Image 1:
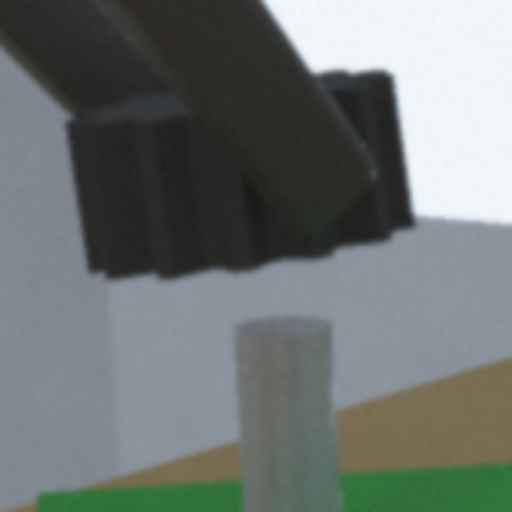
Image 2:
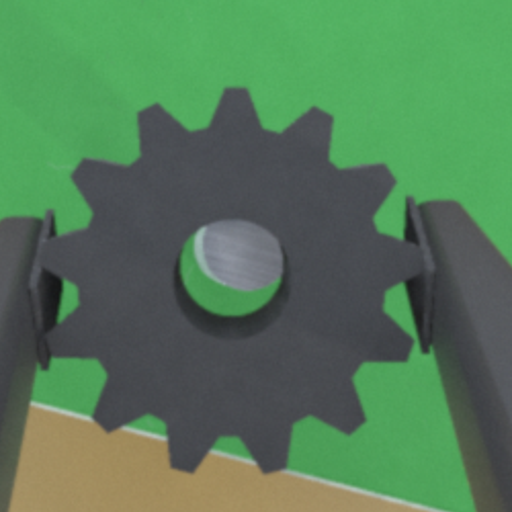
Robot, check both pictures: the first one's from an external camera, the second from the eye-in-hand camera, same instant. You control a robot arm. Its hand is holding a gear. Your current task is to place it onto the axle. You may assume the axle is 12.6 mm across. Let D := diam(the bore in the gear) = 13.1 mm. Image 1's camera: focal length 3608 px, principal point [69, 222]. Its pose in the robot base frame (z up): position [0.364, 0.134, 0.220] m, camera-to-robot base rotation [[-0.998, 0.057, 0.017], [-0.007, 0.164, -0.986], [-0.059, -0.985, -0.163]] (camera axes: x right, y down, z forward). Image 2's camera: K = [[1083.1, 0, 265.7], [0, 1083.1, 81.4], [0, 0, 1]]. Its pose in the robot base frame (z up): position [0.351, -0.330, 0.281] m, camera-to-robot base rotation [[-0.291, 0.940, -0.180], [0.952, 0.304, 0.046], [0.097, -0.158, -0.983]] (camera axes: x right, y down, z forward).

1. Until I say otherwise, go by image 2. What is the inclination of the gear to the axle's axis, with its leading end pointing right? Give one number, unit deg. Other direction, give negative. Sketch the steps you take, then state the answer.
Leading end at [232, 264]
10 mm back along its center line: [232, 271]
If it were straight, that would be at [237, 264]
The difference has a component of 5.3 px left
At about 8.38 px/mm, that's 5.3 / 8.38 = 0.6 mm
Its rear end leans asin(0.6 / 10) = 3° that way, so its leading end points right
=> 3
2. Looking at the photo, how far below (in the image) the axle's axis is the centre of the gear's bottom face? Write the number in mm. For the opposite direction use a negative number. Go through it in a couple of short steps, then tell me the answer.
Leading end at [232, 264], axle at [248, 244]
Gap along the axis ≈ 10.1 mm
Pushed straight on, it lands at [227, 263]
Its miss has a component of 19.4 px down in the image
Scale that way ≈ 7.35 px/mm
Offset = 19.4 / 7.35 = 2.6 mm
=> 2.6
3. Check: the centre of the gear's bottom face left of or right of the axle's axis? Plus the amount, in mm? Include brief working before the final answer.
Leading end at [232, 264], axle at [248, 244]
Gap along the axis ≈ 10.1 mm
Pushed straight on, it lands at [227, 263]
Its miss has a component of 20.9 px left
Scale that way ≈ 7.24 px/mm
Offset = 20.9 / 7.24 = 2.9 mm
=> 2.9 mm left
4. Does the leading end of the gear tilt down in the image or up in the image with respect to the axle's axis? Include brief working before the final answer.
Leading end at [232, 264]
10 mm back along its center line: [232, 271]
If it were straight, that would be at [237, 264]
The difference has a component of 6.7 px down in the image
At about 8.52 px/mm, that's 6.7 / 8.52 = 0.8 mm
Its rear end leans asin(0.8 / 10) = 5° that way, so its leading end points up in the image
=> up
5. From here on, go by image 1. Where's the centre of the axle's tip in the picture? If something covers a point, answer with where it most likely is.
[282, 326]
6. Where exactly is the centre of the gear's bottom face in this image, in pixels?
[251, 247]
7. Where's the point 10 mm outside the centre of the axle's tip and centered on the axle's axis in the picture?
[278, 249]
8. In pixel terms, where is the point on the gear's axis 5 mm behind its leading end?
[246, 209]
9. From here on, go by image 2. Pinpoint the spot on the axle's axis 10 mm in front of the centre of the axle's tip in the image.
[254, 243]
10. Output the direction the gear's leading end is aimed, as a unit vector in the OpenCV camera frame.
[-0.03, 0.08, 1.00]
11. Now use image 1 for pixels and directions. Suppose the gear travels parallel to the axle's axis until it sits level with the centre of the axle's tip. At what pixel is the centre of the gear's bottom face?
[255, 324]
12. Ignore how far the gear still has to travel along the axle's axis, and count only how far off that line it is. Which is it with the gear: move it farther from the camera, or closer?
Move it closer to the camera, 1.9 mm.
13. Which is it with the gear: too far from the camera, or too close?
Too far from the camera, 1.9 mm.
